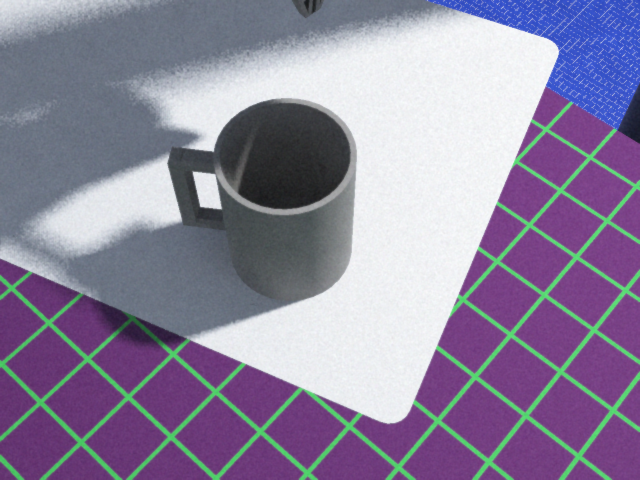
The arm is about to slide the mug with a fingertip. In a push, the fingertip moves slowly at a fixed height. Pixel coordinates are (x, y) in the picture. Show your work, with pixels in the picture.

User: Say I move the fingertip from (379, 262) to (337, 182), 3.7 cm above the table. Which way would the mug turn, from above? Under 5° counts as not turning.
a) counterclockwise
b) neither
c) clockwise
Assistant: Center of mass: (278, 208)
Looking along the push, its line passes 4.2 cm right of the center of mass.
Pushing on the right turns it counterclockwise.
Answer: a
